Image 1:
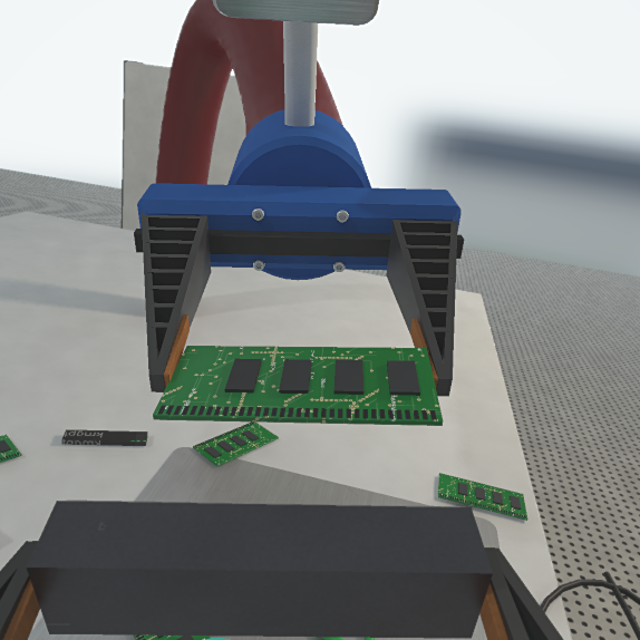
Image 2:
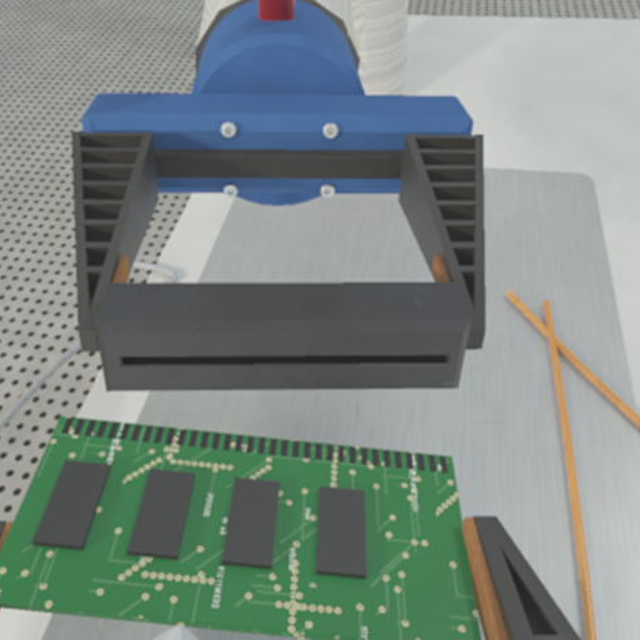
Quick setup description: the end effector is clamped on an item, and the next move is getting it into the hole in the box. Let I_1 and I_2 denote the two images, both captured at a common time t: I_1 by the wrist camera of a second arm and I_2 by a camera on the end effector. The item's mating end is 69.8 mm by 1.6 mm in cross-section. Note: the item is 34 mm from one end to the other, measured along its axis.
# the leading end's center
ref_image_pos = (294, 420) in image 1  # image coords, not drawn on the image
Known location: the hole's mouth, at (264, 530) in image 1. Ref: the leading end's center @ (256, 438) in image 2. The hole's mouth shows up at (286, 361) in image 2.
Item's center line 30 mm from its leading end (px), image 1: (303, 355)
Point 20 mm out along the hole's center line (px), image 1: (268, 458)
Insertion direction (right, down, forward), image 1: [0.01, 0.52, -0.86]
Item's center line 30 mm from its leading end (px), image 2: (234, 604)
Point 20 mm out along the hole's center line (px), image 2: (288, 430)
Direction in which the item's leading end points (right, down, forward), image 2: [0.05, -0.56, 0.82]
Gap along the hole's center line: 0.027 m
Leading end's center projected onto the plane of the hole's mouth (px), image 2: (258, 341)
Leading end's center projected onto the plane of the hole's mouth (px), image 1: (294, 512)
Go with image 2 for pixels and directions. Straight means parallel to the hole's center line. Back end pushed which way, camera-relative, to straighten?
Toward the camera.
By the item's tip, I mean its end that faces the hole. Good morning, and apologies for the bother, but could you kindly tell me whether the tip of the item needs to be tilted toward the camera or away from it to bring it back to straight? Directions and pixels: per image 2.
Away
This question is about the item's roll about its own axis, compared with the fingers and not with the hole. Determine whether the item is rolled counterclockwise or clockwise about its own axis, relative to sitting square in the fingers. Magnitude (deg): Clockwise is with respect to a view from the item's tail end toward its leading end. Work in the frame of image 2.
Clockwise, 3°
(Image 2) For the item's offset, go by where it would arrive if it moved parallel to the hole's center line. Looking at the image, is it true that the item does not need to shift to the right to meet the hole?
No
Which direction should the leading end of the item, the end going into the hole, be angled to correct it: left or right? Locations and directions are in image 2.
left
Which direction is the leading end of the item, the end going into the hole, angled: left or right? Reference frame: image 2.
right
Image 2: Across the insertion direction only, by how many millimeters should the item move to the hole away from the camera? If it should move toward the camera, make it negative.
+6 mm
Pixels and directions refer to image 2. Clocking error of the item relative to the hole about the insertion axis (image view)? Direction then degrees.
CW 4 deg
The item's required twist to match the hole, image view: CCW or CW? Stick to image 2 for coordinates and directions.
CCW
